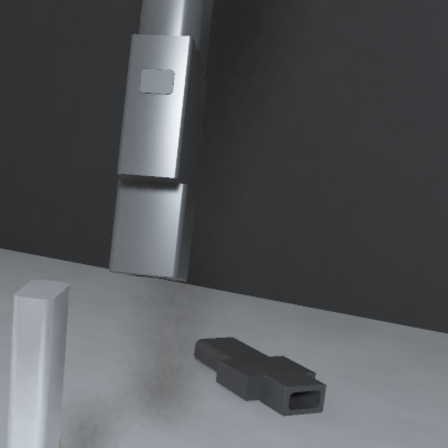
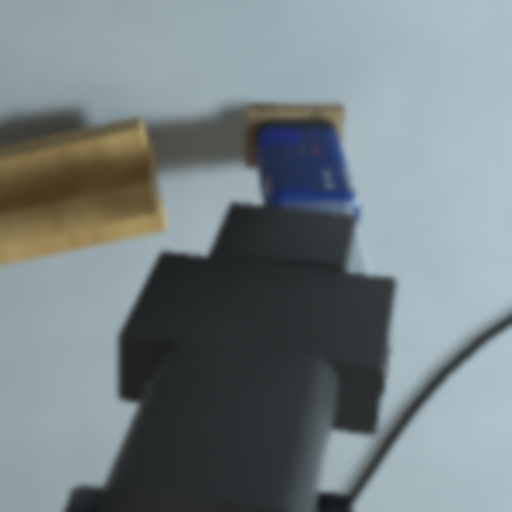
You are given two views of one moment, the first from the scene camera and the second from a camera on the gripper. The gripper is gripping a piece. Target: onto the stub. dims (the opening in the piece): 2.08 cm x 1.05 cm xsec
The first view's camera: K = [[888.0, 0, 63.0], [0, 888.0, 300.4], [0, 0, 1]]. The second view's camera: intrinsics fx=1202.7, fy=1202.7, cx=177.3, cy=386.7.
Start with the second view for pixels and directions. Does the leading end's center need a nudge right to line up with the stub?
Yes
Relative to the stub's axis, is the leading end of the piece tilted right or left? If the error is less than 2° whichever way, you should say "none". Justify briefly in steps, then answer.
Leading end at (290, 244)
50 mm back along its center line: (251, 369)
If it were straight, that would be at (315, 371)
The difference has a component of 61.3 px left
At about 5.6 px/mm, that's 61.3 / 5.6 = 10.9 mm
Its back end leans asin(10.9 / 50) = 13° that way, so its leading end points right
Answer: Right
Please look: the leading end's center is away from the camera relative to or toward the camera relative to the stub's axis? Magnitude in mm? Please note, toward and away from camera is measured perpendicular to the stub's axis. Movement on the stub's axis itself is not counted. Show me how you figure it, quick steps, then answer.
The second view: leading end at (290, 244), stub at (341, 336)
The first view: leading end at (149, 276), stub at (42, 289)
Let g be the gap along the axis, d the offset away from the second view's camera, and s the offset to the right in the second view
s ≈ -6.6 mm
In the second view it looks -21.5 mm out along the axis: 0.53 g + 0.85 d + 0.02 s = -21.5
In the first view it looks 4.7 mm out along the axis: 0.97 g - 0.23 s = 4.7
Solving: g = 3.3 mm, d = -27.2 mm
Answer: Toward, 27.2 mm
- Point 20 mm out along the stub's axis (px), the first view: (47, 209)
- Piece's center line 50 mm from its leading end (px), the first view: (170, 82)
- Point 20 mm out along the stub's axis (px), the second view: (352, 384)
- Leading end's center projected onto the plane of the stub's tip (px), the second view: (289, 237)
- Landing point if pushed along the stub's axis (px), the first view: (148, 289)
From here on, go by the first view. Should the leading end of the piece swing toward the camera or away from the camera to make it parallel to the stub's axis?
Away
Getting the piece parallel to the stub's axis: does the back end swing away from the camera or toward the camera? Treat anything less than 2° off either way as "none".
Toward
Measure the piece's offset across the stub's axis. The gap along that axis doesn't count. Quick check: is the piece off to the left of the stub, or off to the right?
It's off to the right.
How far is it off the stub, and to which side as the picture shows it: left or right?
26.8 mm to the right
